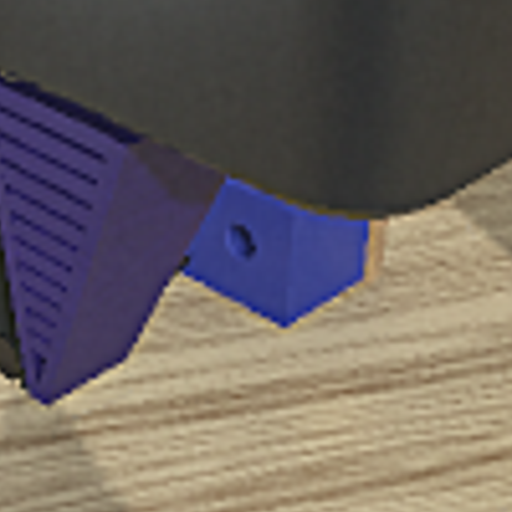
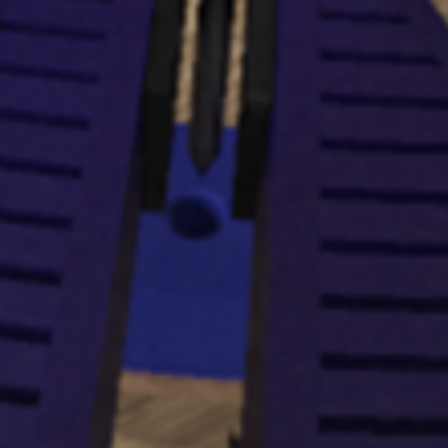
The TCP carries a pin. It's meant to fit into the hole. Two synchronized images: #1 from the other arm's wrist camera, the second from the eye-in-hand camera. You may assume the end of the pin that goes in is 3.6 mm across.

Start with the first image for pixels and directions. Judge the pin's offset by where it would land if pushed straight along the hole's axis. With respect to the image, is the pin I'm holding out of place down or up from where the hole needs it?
up

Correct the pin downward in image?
Yes

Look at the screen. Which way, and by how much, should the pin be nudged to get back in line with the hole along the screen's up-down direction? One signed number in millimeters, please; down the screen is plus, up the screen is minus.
+2.1 mm

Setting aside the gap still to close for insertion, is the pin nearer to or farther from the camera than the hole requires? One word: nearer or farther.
nearer

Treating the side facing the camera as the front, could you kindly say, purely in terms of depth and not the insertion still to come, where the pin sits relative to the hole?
In front of it

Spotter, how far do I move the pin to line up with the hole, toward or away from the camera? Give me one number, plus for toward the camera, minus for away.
-1.6 mm
